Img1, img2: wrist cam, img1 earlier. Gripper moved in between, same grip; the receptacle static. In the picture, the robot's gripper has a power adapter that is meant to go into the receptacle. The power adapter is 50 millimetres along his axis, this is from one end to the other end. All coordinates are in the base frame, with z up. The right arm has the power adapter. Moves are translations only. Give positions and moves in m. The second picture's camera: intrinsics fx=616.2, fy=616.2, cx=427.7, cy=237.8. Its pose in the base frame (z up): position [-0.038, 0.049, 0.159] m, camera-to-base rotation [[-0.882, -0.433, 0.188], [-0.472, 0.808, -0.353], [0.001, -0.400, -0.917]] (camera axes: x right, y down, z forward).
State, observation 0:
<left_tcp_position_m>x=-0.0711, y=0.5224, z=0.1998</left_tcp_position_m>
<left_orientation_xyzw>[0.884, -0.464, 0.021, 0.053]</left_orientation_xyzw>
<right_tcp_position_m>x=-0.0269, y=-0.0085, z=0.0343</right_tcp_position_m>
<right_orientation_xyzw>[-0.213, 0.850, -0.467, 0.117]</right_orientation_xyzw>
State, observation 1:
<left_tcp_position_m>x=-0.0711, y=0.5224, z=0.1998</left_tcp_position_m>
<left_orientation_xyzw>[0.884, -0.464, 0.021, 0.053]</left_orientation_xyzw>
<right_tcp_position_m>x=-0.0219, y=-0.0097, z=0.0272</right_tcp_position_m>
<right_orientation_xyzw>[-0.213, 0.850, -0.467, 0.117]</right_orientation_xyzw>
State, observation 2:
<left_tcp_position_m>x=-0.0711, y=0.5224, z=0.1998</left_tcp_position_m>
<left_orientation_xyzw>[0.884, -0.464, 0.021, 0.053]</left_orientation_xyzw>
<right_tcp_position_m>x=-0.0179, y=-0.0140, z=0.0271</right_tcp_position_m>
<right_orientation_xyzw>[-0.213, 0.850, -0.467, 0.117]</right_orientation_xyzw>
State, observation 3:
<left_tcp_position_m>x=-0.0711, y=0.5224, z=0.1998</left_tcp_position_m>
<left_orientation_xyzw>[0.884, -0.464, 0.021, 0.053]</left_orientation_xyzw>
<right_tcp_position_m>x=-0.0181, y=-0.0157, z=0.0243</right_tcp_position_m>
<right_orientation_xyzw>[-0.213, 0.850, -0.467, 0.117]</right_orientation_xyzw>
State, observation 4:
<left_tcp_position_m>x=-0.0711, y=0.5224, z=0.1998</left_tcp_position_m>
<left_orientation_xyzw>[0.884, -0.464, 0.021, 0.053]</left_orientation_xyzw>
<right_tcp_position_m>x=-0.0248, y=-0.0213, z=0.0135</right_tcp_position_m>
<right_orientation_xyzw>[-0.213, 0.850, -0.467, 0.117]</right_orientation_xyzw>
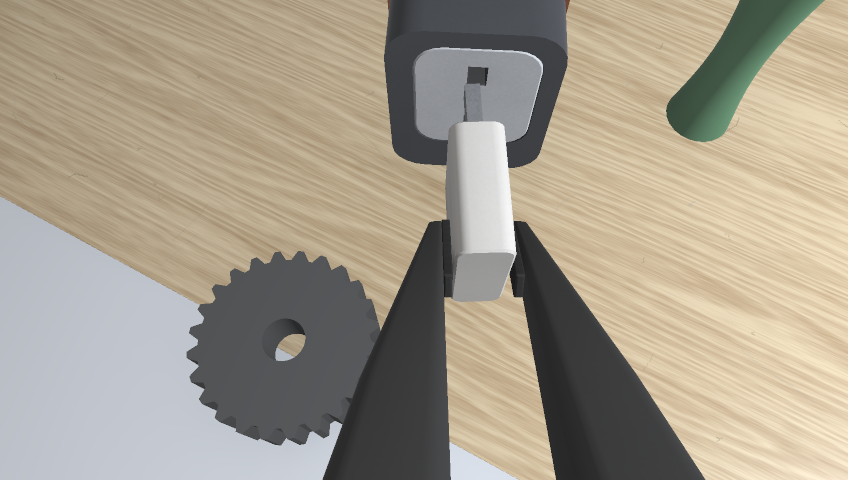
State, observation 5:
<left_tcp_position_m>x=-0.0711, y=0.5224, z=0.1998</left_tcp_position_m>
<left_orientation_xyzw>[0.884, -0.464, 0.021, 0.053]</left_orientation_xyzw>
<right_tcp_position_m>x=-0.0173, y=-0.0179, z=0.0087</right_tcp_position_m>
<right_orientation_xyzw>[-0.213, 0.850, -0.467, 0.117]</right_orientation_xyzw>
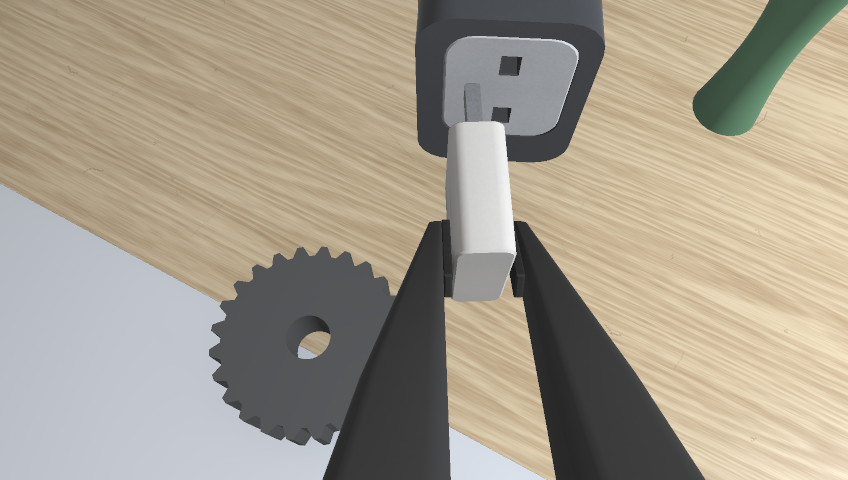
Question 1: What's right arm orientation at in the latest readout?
[-0.213, 0.850, -0.467, 0.117]
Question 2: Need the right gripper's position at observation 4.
x=-0.0248, y=-0.0213, z=0.0135
